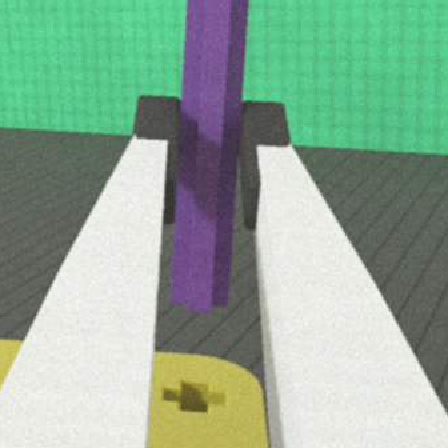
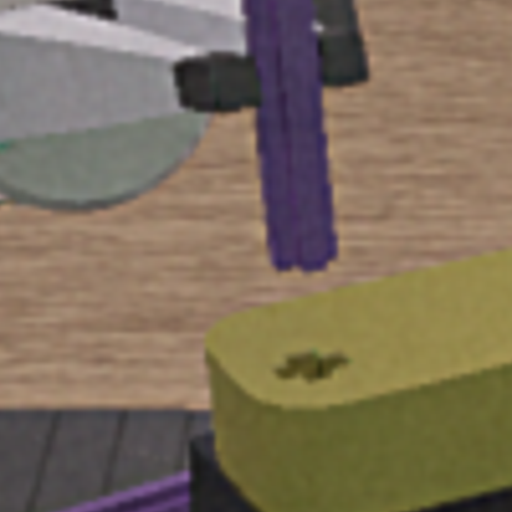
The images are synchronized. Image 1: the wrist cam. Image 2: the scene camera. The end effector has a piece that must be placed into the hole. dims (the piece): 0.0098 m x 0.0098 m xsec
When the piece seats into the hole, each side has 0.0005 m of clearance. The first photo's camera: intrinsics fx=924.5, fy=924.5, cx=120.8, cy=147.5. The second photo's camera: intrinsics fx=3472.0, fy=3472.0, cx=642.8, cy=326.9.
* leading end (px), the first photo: (198, 302)
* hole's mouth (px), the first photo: (194, 395)
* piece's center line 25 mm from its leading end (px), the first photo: (207, 160)
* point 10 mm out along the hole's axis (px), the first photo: (198, 341)
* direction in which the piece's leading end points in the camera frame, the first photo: [-0.04, 0.97, 0.23]
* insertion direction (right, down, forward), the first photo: [-0.04, 0.97, 0.23]
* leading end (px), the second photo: (304, 262)
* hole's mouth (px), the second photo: (311, 365)
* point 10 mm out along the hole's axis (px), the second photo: (305, 304)
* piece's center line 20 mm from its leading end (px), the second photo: (291, 137)
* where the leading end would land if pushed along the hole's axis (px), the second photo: (315, 366)
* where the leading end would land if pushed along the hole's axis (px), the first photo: (192, 393)
